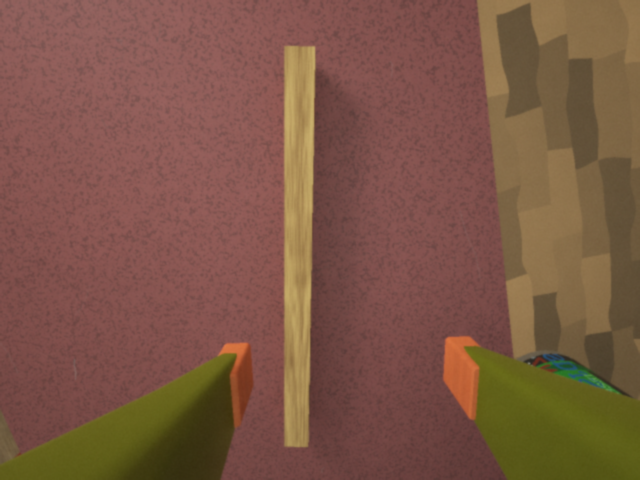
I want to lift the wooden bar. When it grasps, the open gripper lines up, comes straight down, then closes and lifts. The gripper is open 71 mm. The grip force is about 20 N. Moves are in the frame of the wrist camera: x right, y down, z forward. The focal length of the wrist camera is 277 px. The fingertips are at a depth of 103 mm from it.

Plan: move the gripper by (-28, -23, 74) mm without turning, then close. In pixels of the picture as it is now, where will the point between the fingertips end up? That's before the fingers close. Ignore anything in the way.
(292, 274)

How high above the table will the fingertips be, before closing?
26 mm

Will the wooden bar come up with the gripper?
No.
